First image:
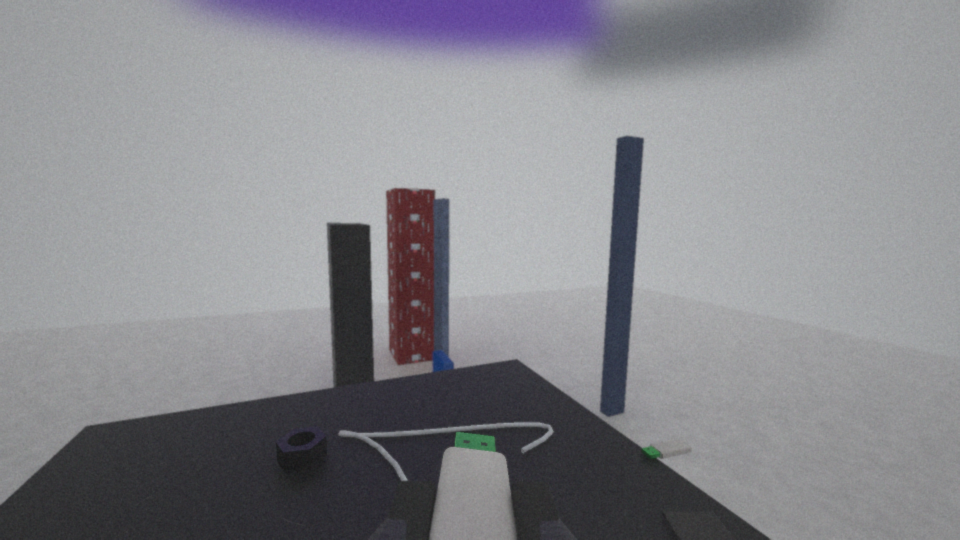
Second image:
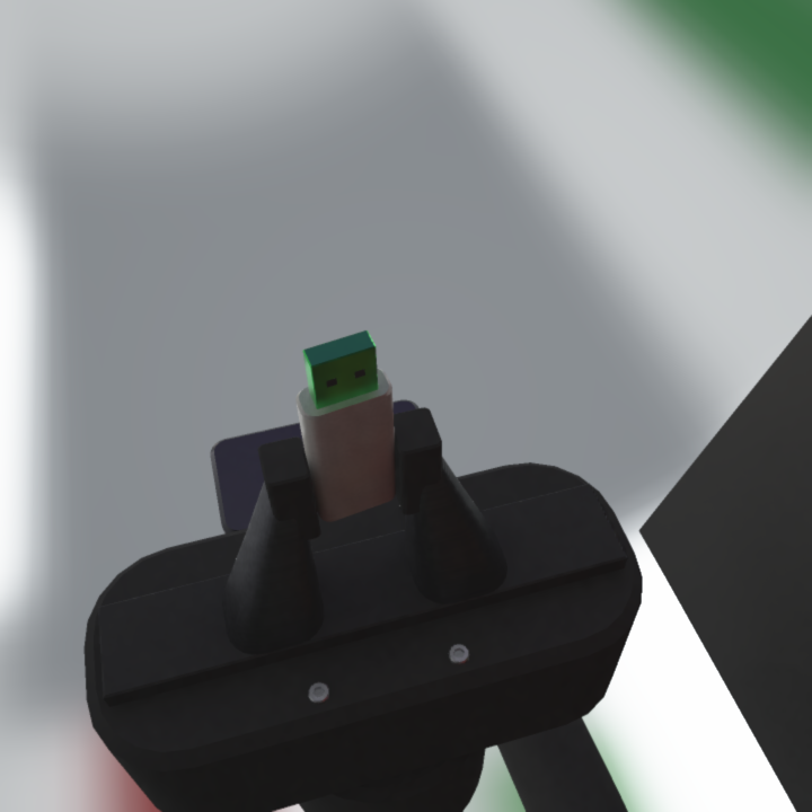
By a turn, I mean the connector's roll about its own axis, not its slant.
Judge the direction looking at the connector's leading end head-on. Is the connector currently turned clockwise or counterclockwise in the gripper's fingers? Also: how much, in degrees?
Counterclockwise, 7°
